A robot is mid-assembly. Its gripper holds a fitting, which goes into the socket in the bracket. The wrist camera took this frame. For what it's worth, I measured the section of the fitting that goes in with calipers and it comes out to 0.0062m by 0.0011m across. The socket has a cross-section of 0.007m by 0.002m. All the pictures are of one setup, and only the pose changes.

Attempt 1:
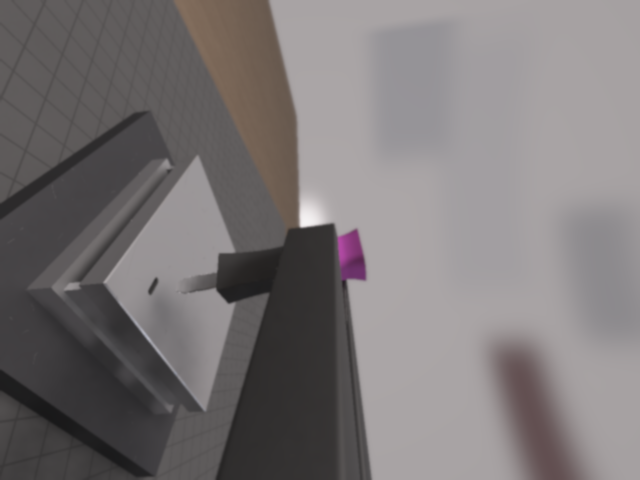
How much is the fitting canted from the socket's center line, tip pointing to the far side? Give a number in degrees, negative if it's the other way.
-2.2

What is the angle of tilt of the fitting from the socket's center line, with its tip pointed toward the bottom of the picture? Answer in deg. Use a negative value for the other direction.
5.1

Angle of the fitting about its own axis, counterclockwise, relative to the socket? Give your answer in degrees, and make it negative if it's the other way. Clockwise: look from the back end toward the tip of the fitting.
16.6

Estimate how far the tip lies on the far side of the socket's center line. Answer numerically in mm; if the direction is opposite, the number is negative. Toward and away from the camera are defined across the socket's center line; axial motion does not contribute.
-4.0

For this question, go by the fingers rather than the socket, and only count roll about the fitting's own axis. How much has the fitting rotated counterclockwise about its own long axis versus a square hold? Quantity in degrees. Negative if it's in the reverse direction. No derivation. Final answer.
5.7

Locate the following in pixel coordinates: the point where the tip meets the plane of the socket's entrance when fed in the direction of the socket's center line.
(146, 289)

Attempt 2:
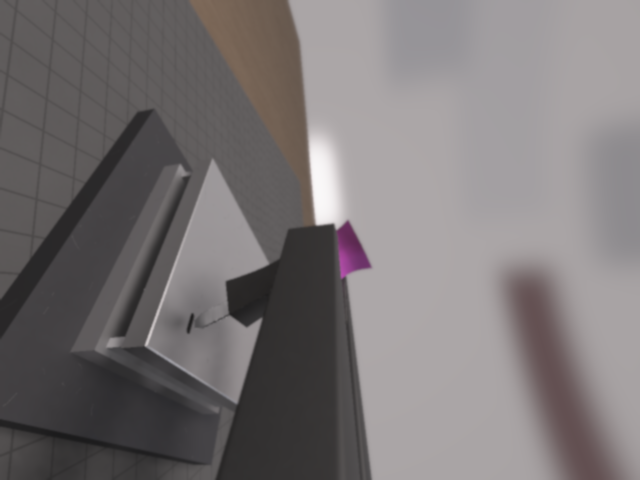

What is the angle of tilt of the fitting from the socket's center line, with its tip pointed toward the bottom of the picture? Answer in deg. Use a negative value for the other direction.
19.6

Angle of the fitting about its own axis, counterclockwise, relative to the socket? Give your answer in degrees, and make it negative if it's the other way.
0.0

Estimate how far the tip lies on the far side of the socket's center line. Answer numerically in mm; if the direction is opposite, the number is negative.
-1.2

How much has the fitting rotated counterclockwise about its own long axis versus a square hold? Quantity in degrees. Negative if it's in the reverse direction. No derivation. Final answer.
-1.5

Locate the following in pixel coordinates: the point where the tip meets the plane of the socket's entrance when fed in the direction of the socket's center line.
(188, 324)

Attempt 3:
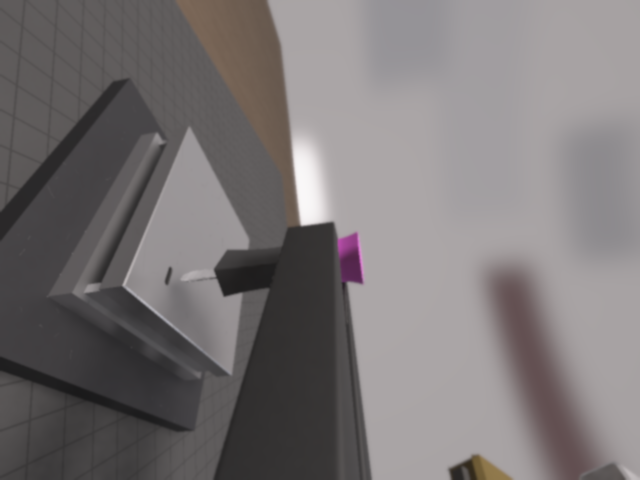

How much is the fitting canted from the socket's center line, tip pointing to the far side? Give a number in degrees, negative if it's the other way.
2.5

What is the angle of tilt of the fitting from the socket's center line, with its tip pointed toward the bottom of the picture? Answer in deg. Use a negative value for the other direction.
-1.4

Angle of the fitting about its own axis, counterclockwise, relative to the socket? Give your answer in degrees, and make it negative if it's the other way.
-23.6

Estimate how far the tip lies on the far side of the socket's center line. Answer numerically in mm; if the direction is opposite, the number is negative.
-0.9

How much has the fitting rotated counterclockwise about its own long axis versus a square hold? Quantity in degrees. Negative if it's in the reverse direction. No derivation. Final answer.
-23.6

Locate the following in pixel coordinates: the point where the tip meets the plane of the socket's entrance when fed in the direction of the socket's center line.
(167, 279)

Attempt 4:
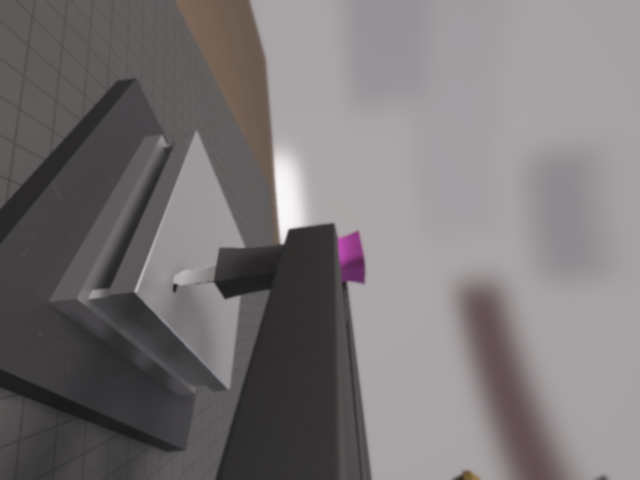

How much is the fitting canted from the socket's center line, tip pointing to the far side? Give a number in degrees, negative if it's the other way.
0.0

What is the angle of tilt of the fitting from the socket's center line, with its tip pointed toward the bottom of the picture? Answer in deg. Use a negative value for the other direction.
0.0

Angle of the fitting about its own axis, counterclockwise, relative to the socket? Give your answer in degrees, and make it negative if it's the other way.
2.0

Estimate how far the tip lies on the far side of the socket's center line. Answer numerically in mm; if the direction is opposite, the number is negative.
-1.9

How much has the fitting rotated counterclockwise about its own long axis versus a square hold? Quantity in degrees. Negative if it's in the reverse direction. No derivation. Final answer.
0.2

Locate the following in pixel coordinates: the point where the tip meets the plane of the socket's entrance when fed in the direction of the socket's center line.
(173, 279)

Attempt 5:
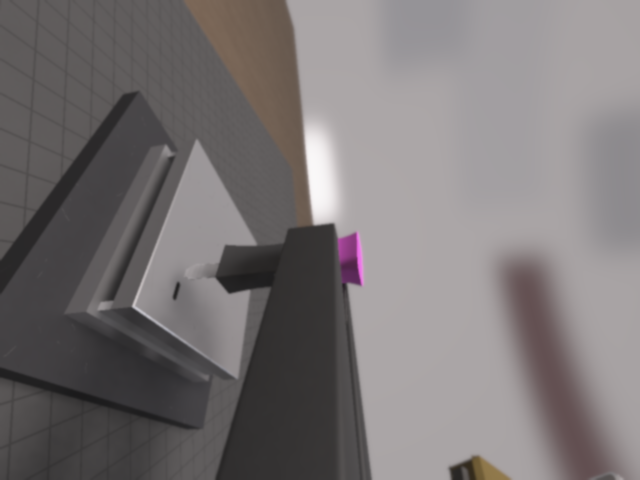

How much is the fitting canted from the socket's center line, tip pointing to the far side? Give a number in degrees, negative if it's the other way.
3.1

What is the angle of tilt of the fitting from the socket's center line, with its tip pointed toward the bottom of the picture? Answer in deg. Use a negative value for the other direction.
-2.2

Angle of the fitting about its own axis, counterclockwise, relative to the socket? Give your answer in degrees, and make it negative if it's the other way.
-1.9

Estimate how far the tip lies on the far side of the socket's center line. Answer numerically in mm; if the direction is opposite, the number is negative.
-3.8

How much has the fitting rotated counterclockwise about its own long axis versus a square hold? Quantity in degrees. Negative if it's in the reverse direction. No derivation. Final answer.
0.0

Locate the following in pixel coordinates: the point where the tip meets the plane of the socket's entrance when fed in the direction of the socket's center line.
(169, 274)

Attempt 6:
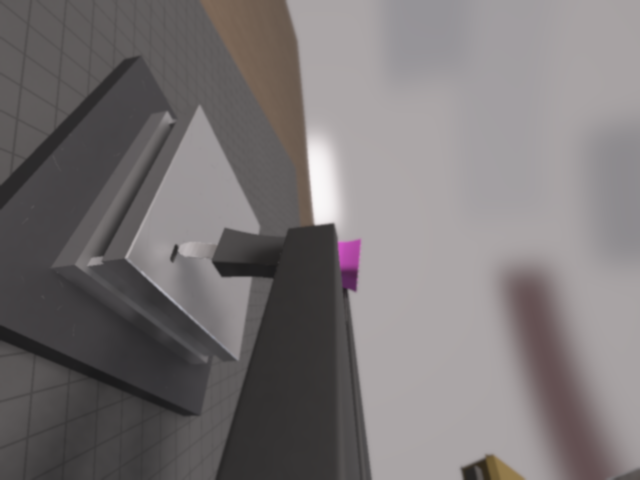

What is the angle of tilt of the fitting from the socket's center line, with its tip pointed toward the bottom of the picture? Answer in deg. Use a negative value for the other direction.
-12.1

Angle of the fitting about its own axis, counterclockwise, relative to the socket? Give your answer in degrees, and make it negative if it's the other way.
4.2

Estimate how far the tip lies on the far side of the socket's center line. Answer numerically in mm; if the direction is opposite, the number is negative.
1.4

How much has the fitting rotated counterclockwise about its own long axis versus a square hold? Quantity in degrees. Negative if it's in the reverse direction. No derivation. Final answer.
3.6

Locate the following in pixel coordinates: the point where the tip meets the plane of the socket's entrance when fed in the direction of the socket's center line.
(176, 248)

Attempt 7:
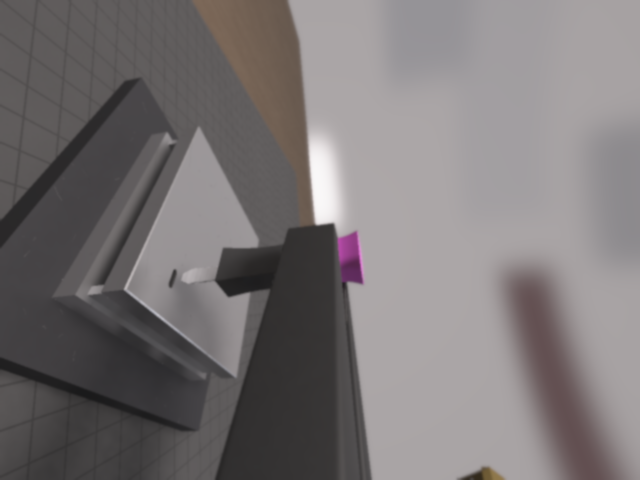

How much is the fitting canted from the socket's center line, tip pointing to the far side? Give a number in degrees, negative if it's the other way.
0.0

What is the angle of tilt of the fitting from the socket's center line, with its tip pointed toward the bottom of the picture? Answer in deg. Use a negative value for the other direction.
0.0

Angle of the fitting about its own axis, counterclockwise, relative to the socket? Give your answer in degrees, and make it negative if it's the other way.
0.0

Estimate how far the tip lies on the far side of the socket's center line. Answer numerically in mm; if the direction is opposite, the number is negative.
0.0

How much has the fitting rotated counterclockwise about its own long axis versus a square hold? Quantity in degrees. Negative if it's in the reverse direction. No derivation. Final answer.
0.0

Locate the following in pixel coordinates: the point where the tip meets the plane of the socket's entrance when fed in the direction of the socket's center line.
(172, 278)

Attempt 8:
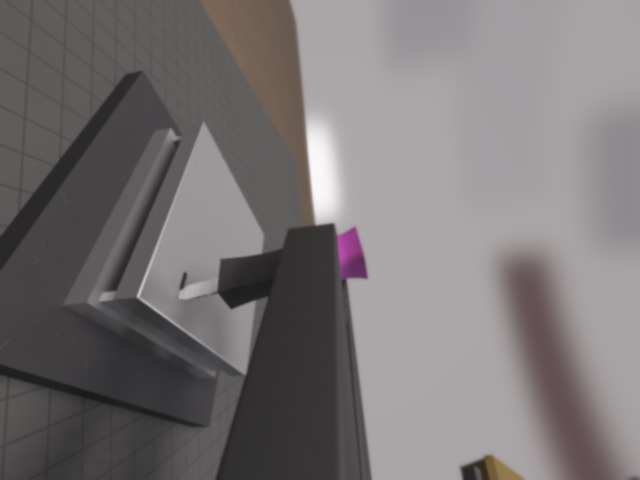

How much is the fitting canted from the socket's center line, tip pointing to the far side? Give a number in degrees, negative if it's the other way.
-4.6

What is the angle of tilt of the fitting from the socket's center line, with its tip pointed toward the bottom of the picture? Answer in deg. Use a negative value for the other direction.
6.9

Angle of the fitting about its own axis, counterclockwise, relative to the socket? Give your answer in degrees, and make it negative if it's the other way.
-4.3

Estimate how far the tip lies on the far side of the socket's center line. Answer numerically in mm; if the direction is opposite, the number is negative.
-3.1

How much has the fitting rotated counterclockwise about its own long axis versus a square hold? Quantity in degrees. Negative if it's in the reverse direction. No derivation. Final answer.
-1.9

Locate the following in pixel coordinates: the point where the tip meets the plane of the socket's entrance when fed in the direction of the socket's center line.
(178, 294)
